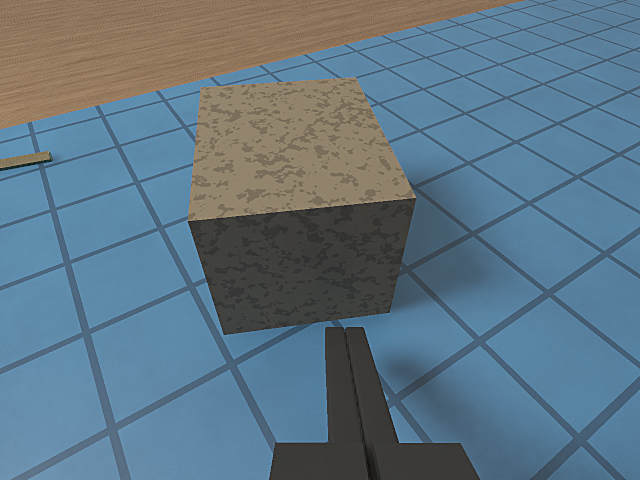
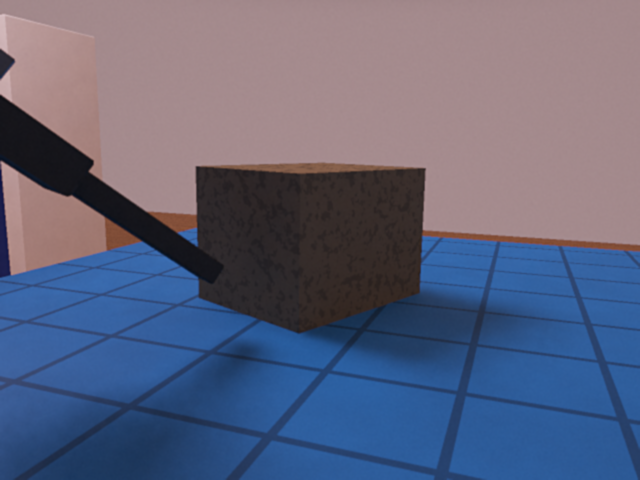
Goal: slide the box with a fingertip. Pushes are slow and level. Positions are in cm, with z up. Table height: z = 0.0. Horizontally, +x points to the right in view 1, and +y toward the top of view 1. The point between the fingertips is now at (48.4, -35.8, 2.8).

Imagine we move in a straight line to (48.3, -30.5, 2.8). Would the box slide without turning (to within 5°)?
No.

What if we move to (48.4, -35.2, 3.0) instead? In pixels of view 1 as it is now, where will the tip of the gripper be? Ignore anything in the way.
(344, 321)
